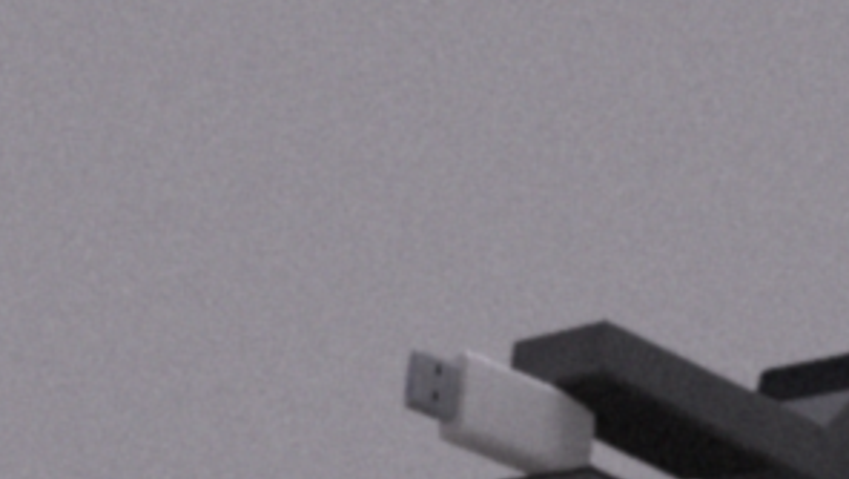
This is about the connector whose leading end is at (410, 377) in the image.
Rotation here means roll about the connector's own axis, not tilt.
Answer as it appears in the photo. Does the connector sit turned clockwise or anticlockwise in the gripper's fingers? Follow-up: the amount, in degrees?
4.3° anticlockwise
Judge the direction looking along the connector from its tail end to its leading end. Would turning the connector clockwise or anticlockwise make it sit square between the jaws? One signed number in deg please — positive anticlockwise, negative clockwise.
4.3
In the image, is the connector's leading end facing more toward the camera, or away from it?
Toward
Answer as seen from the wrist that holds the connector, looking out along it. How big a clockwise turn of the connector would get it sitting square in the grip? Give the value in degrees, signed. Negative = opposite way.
-4.3
